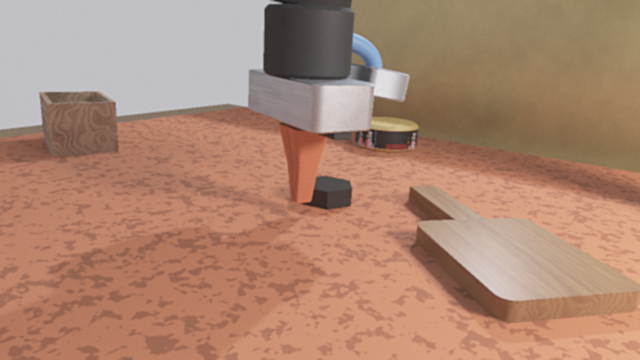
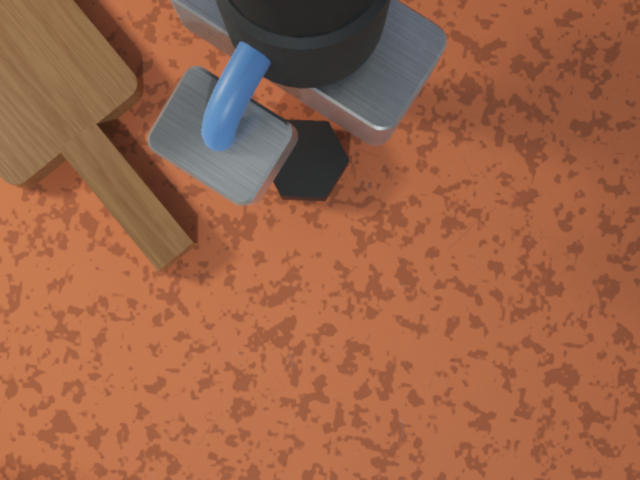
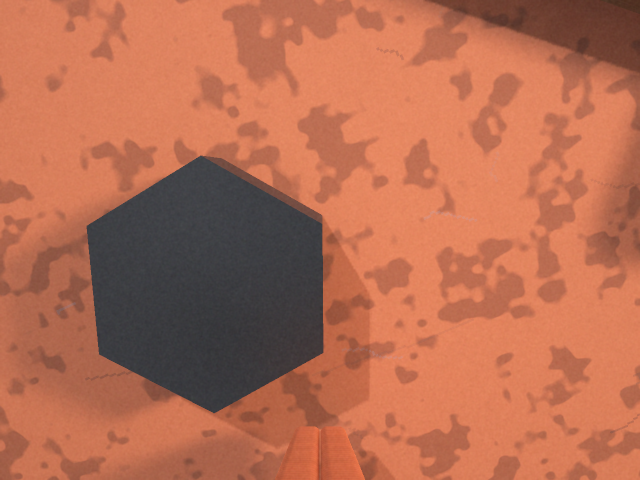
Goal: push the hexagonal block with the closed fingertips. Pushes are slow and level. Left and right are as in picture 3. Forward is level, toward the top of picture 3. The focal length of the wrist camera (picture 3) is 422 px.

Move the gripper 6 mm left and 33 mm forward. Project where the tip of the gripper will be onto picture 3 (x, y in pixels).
(289, 311)

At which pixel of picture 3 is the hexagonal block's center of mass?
(218, 280)

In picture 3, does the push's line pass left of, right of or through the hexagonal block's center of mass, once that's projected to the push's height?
Right of it

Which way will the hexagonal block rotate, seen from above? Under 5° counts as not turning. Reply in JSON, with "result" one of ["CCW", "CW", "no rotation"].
{"result": "CCW"}
